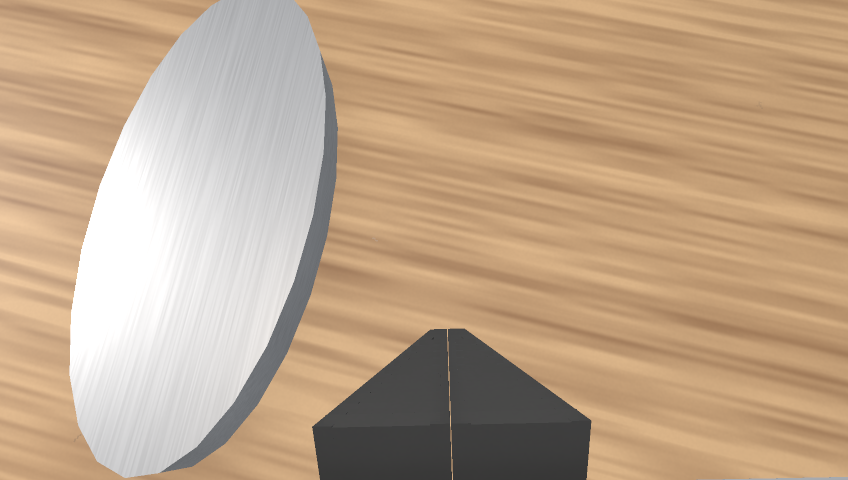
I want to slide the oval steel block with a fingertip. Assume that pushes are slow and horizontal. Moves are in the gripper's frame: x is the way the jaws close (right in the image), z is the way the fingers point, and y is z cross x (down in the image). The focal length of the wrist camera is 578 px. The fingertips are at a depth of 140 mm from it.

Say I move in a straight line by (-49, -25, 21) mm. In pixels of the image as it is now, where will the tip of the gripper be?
(258, 233)

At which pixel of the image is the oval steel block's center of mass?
(217, 211)

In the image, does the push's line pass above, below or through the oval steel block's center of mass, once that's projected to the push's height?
Through it

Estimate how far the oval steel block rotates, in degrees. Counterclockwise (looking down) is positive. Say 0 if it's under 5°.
0
